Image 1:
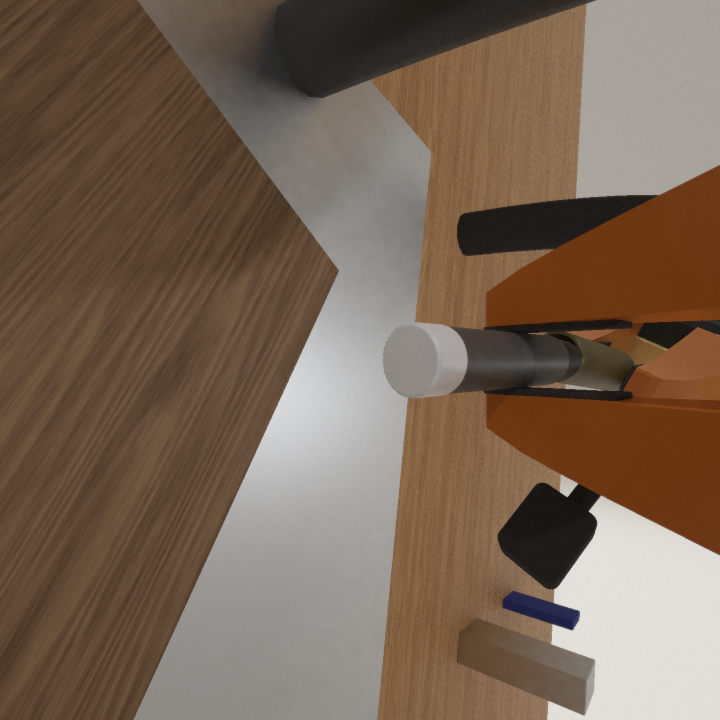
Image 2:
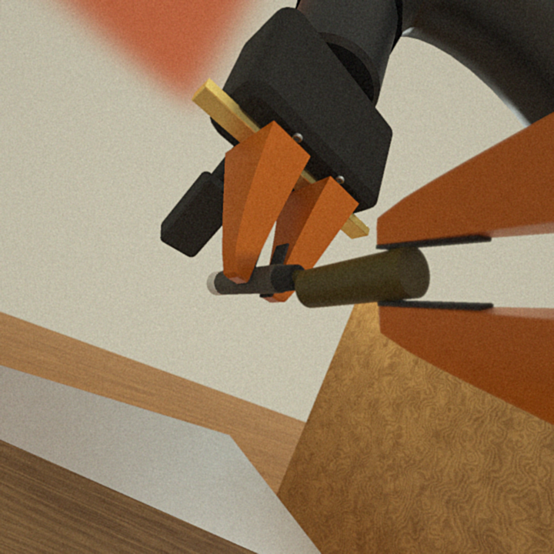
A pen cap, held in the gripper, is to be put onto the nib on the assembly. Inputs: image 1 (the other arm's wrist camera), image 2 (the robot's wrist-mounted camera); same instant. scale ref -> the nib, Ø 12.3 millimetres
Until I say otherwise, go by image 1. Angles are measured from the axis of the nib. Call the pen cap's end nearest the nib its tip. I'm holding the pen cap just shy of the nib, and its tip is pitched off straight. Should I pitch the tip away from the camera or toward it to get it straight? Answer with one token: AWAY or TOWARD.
TOWARD

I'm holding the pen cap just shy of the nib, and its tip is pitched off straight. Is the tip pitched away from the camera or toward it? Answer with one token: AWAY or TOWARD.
AWAY
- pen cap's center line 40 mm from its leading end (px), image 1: (604, 368)
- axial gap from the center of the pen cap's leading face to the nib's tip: 1.2 mm
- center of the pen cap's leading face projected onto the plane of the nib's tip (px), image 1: (553, 356)
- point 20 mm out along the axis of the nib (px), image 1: (594, 360)
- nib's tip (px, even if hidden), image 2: (309, 276)
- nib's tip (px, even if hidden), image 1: (570, 360)
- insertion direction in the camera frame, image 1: [-0.71, 0.00, -0.71]

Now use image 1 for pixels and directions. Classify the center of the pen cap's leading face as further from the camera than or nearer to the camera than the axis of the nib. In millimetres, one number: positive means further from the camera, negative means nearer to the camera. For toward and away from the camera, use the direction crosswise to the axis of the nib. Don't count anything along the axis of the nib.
+5.1
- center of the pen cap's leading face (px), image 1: (555, 356)

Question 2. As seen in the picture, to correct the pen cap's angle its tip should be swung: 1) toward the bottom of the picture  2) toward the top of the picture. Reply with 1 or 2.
1

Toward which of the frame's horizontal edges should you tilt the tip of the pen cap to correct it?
Toward the bottom edge

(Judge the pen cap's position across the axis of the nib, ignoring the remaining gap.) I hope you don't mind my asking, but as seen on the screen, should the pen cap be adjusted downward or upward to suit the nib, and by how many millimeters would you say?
Downward, 1.2 mm

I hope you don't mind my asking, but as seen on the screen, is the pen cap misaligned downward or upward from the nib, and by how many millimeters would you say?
Upward, 1.2 mm
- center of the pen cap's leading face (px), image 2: (310, 288)
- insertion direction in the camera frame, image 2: [-0.64, 0.05, 0.77]
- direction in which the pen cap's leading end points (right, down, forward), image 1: [-0.73, -0.10, -0.68]
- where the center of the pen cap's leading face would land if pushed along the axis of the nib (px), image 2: (308, 288)

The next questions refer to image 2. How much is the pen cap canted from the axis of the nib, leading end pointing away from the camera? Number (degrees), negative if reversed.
+4.2

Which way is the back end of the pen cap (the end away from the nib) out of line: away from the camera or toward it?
Toward it
